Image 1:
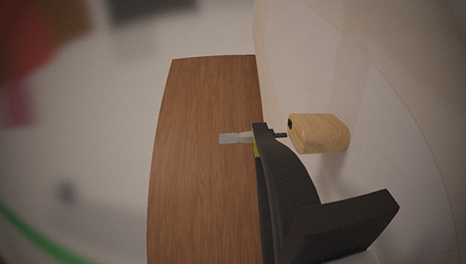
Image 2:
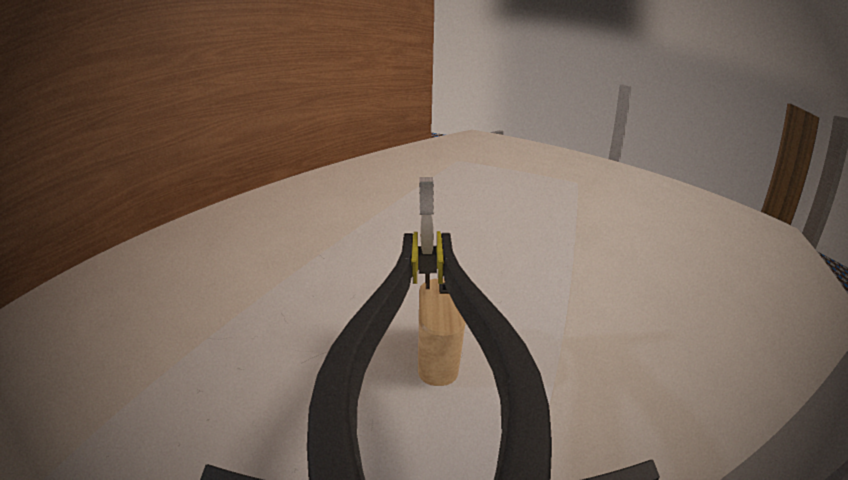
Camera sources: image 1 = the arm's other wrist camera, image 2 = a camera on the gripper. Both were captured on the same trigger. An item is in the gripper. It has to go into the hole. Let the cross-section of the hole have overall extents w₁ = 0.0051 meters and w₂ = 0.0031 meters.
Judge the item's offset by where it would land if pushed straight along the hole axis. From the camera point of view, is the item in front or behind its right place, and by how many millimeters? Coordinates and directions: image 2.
In front, 2.8 mm
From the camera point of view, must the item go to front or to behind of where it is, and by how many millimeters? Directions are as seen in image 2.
To behind, 2.8 mm
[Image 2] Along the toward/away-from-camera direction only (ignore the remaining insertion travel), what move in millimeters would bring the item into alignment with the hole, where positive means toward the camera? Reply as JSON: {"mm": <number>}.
{"mm": -2.8}
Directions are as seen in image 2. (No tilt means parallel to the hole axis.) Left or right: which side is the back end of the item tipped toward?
Left
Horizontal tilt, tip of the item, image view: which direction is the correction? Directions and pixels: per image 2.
Left
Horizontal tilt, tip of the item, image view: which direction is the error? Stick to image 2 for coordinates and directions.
Right
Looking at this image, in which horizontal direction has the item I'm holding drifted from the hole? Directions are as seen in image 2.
To the left.
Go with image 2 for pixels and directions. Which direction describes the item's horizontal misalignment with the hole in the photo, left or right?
Left
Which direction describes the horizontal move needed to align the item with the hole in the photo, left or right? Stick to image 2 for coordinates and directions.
Right
